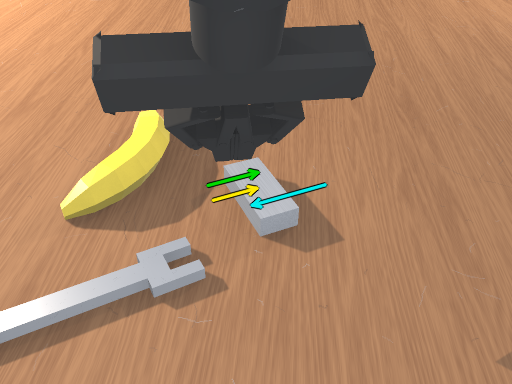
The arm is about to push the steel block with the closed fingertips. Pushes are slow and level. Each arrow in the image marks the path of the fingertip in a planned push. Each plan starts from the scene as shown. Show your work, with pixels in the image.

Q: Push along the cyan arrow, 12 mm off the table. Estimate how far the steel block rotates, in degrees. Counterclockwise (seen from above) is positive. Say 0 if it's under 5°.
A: Center of mass: (259, 194)
Path: (325, 184) to (252, 205)
Looking along the push, its line passes 14 mm left of the center of mass.
Pushing on the left turns it clockwise.
Answer: -60

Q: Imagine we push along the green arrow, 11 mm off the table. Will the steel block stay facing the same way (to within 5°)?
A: Center of mass: (259, 194)
Path: (208, 185) to (257, 172)
Looking along the push, its line passes 24 mm left of the center of mass.
Pushing on the left turns it clockwise.
Answer: No
